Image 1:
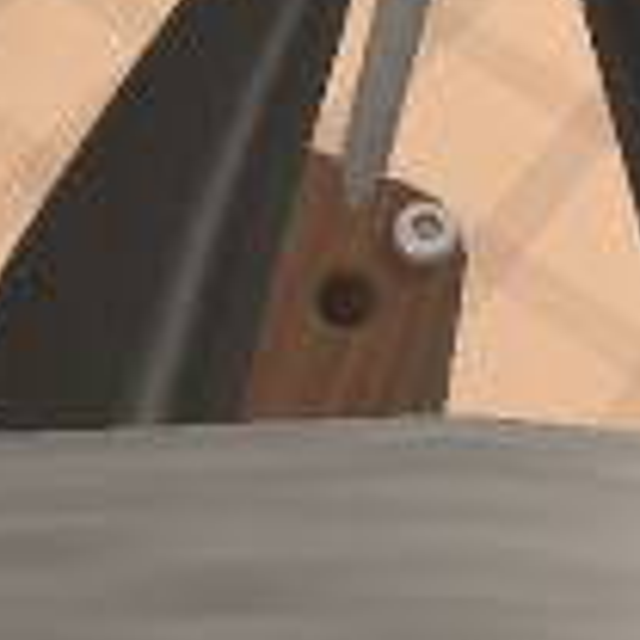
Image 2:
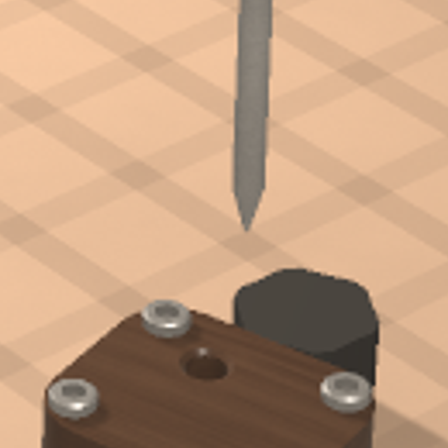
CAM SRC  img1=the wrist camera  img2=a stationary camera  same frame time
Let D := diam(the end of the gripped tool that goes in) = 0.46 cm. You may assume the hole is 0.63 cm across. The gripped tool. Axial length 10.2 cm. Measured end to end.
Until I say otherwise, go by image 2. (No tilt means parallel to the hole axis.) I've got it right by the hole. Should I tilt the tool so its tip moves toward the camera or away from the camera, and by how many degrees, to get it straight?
Tip away from the camera, 6°

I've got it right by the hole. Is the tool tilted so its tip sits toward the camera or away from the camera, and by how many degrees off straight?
Tip toward the camera, 6°

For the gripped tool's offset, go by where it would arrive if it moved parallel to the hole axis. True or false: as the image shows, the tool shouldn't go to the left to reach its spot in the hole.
False

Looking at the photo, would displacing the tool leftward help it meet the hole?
Yes
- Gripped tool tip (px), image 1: (353, 205)
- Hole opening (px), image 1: (345, 297)
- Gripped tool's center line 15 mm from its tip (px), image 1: (377, 106)
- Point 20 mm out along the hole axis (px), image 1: (353, 186)
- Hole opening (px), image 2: (206, 364)
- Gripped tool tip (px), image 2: (246, 230)
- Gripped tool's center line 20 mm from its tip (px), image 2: (251, 100)
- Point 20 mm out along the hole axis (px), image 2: (213, 246)
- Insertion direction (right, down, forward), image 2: [0.00, 0.88, 0.47]
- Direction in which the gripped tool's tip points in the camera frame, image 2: [0.01, 0.93, 0.38]
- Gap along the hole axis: 23.5 mm
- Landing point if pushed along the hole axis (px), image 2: (237, 369)
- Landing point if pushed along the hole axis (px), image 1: (343, 336)

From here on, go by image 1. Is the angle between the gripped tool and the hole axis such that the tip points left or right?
Left
